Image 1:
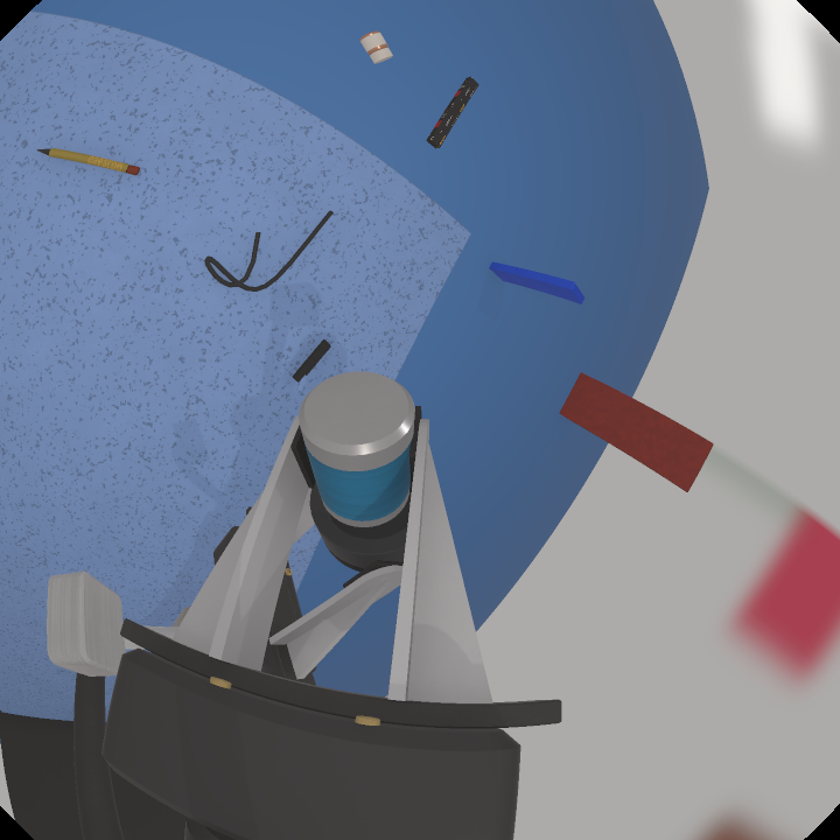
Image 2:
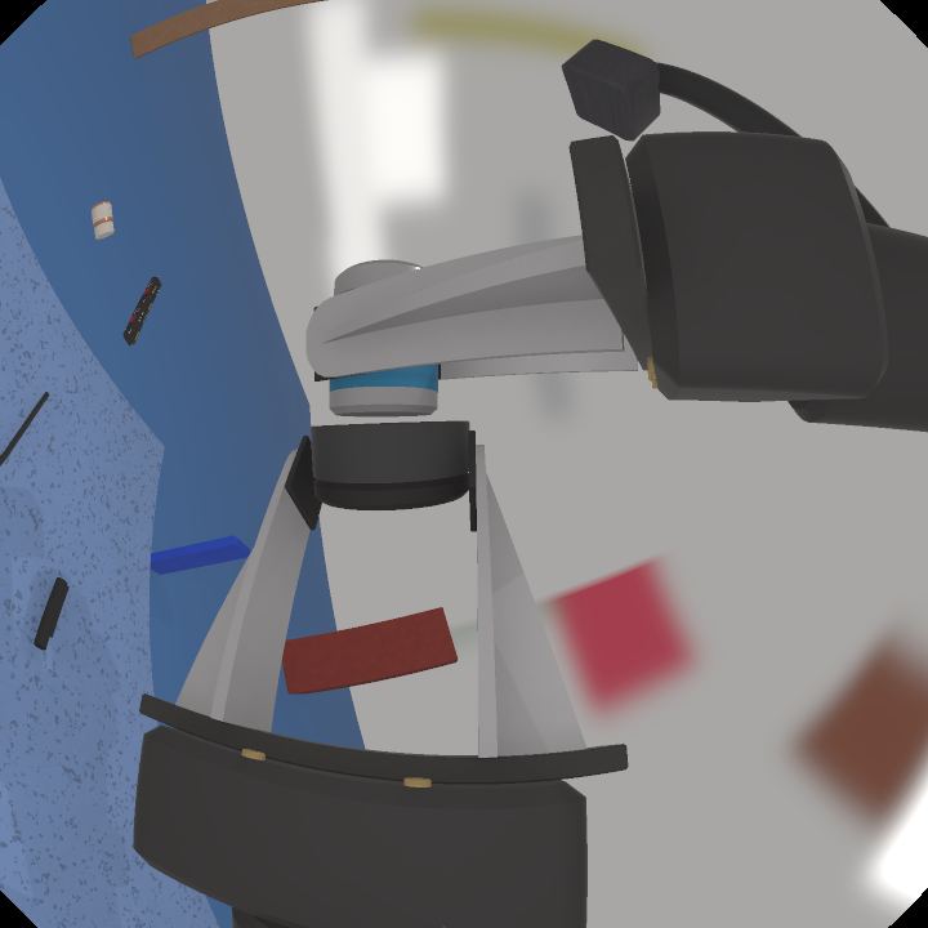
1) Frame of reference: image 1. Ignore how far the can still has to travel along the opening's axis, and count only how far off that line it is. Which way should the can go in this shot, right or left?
It should go right.
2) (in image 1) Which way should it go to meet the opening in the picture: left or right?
Right
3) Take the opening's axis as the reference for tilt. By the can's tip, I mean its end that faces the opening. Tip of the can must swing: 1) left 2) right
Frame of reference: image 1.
2
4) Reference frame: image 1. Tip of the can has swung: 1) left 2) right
1
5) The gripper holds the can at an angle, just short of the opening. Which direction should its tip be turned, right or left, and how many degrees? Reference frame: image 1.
Right, 2 degrees
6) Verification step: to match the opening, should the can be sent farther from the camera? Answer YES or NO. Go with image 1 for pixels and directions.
NO
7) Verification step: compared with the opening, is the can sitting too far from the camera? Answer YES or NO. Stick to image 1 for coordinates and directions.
YES
